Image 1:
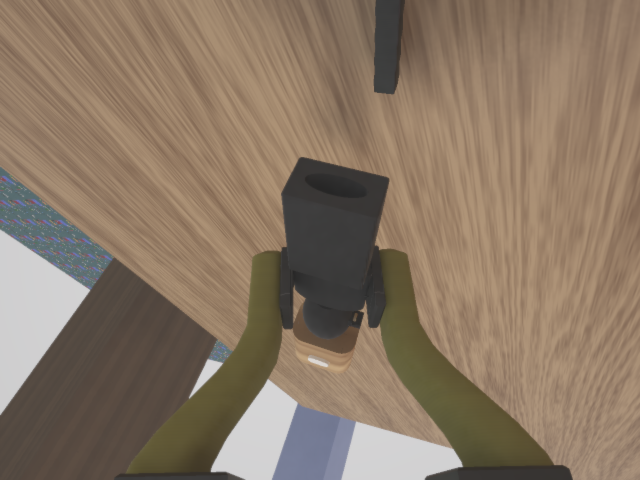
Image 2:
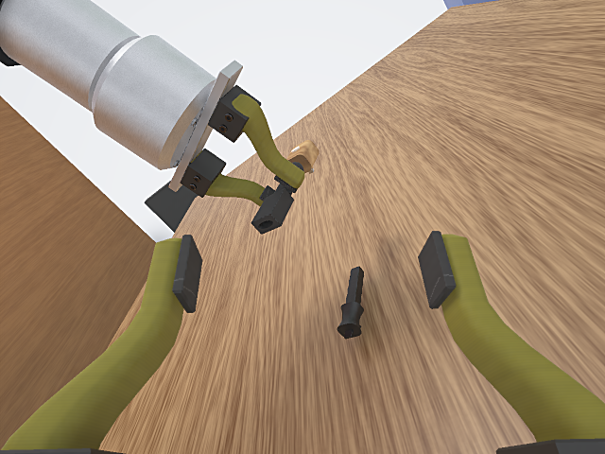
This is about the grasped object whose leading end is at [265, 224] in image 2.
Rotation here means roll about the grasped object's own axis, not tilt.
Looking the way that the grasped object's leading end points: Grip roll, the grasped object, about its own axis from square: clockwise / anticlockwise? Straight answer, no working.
Anticlockwise

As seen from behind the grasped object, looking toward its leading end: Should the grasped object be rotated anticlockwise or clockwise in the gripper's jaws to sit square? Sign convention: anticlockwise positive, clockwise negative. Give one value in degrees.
-19.7

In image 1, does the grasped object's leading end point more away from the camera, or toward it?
Toward

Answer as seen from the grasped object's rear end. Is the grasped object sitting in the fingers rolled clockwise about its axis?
No
